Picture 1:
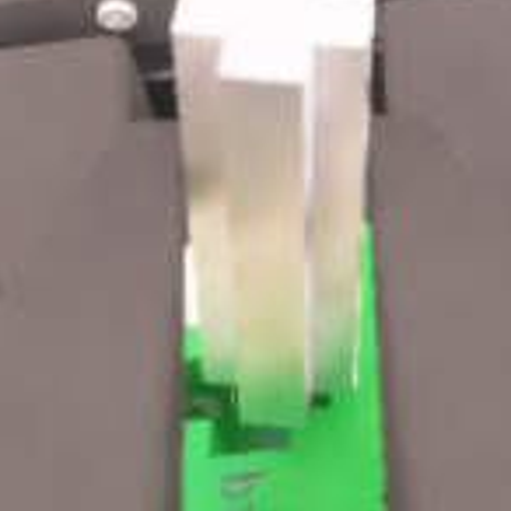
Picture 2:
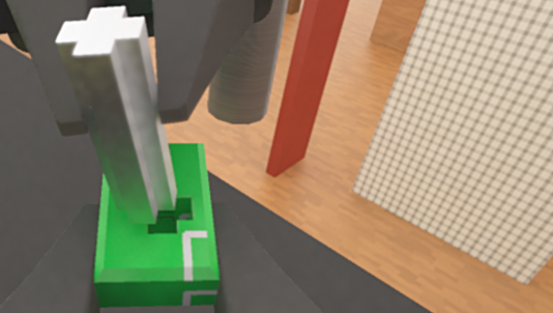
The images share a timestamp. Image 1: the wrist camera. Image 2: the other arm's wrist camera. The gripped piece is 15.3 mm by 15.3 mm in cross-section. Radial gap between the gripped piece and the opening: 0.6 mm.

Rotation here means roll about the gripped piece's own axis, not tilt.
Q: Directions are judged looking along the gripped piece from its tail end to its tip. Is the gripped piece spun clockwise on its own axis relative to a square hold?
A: Yes

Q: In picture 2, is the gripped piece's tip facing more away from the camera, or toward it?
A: Away
